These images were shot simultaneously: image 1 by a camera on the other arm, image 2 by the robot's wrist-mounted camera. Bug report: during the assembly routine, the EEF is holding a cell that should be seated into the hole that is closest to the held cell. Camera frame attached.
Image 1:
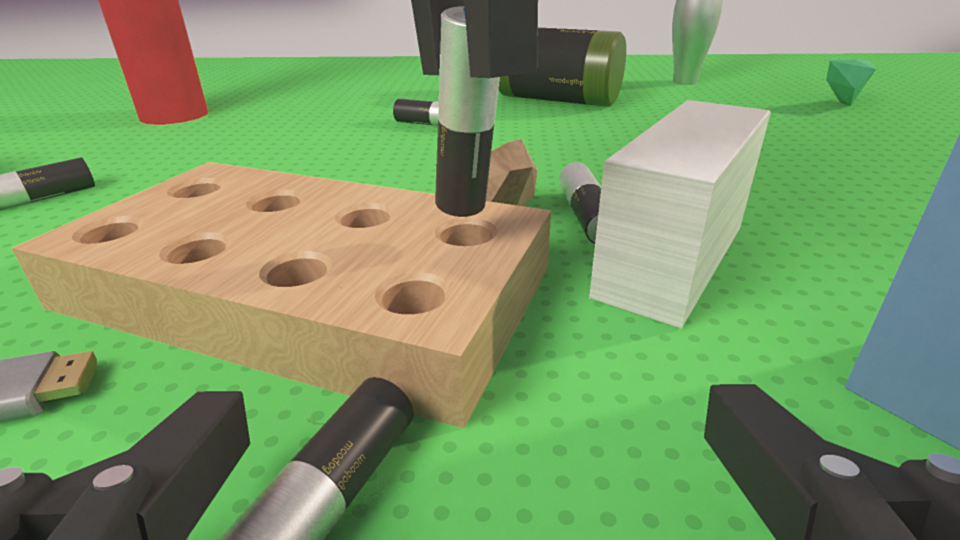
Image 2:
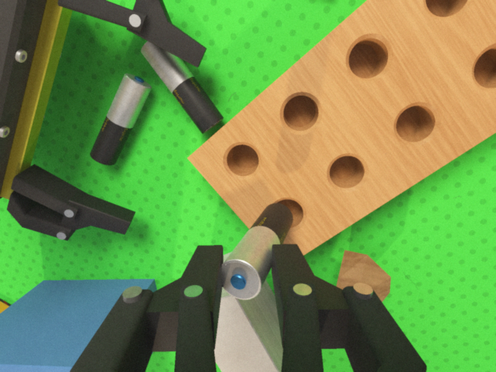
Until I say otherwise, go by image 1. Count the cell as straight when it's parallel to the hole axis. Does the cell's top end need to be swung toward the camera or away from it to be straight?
The top end needs to be swung away from the camera.
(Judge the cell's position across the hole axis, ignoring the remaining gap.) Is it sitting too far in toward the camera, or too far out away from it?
Too far in toward the camera
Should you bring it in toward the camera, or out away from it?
Out away from it
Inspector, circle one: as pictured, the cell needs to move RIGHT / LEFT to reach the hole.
Right
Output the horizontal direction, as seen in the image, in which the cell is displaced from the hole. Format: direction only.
left
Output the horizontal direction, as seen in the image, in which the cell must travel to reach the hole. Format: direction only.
right
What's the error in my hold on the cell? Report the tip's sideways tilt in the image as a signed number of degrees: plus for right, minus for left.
-5°
